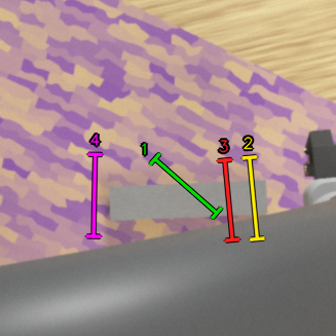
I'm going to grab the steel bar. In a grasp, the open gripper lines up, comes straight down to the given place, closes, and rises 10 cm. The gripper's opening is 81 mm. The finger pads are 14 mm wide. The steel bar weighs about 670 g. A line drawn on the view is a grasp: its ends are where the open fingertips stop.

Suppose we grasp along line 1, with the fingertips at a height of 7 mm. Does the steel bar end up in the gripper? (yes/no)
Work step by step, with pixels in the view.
Open fingertips: (154, 158) and (216, 213)
Way in: a finger hits the steel bar at (221, 208).
Answer: no
